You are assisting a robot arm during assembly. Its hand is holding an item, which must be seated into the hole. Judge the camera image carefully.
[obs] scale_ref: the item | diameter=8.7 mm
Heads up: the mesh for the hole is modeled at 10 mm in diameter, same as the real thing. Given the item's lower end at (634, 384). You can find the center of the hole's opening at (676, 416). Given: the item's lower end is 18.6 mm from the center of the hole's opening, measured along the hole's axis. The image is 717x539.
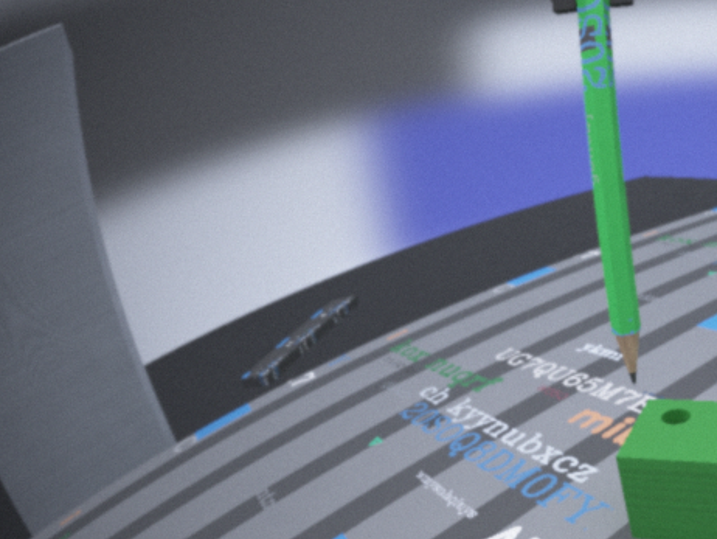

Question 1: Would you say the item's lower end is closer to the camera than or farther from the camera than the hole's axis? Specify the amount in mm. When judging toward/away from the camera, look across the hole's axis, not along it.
9.4 mm closer

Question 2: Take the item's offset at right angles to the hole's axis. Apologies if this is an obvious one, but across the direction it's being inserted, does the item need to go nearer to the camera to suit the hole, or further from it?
further

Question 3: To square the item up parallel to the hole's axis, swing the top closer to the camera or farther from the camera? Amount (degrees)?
5.4° closer

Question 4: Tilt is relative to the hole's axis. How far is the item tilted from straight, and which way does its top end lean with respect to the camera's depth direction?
5.4 degrees, top end away from the camera
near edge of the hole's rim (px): (677, 424)
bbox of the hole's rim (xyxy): [661, 408, 691, 424]
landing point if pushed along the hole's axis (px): (642, 436)
